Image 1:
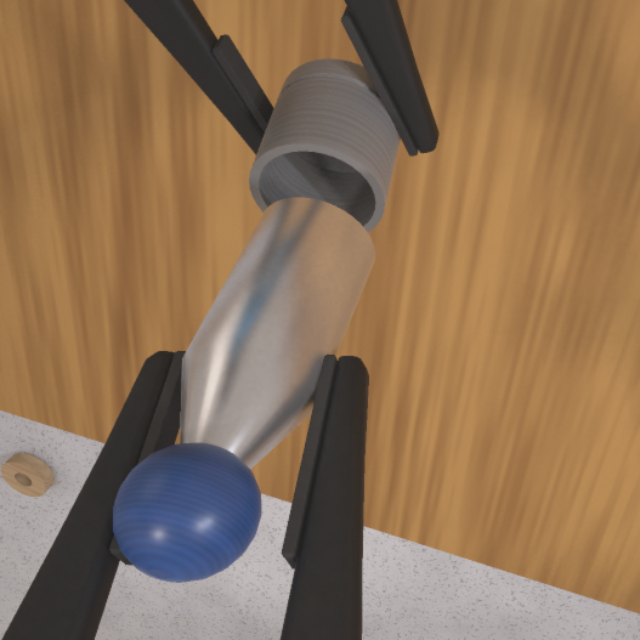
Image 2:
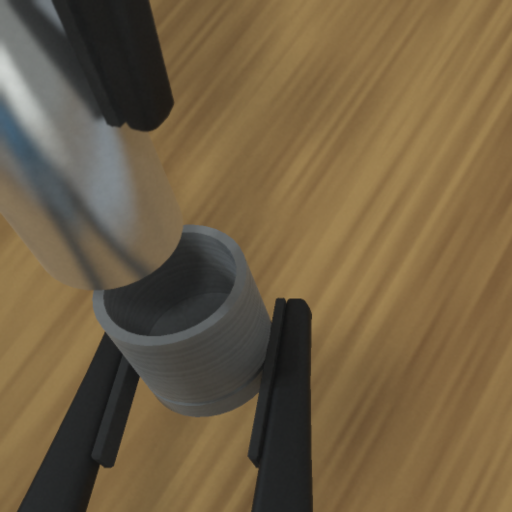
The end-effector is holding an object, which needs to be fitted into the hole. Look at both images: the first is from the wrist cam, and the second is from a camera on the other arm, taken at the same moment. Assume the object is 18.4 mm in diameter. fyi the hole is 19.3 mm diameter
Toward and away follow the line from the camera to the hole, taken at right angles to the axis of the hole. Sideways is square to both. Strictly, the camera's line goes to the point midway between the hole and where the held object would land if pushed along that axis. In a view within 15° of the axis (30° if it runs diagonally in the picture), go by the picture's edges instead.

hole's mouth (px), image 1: (317, 195)
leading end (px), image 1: (318, 240)
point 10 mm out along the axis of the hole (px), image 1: (305, 238)
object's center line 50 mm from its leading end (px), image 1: (184, 521)
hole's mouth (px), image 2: (170, 281)
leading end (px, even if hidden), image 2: (112, 233)
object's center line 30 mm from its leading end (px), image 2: (10, 59)
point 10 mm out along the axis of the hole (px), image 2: (146, 238)
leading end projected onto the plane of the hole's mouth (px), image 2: (145, 286)
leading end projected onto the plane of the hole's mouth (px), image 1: (333, 187)

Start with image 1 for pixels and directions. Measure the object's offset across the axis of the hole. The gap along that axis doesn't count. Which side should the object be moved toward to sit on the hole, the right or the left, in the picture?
left

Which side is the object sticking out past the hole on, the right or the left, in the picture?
right

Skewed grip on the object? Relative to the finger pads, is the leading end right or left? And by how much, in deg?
right, 6 deg

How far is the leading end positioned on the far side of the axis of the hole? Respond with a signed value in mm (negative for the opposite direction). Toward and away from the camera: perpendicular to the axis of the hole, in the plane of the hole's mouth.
-2.9

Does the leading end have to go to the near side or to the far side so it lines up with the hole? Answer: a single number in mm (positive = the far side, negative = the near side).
+2.9

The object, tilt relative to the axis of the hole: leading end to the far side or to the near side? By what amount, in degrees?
0 deg

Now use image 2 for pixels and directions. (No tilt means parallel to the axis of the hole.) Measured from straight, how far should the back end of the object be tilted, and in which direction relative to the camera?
7°, away from the camera

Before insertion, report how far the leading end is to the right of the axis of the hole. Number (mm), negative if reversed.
-3.4

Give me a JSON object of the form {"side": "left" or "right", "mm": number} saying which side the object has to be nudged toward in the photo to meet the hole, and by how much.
{"side": "right", "mm": 3.4}
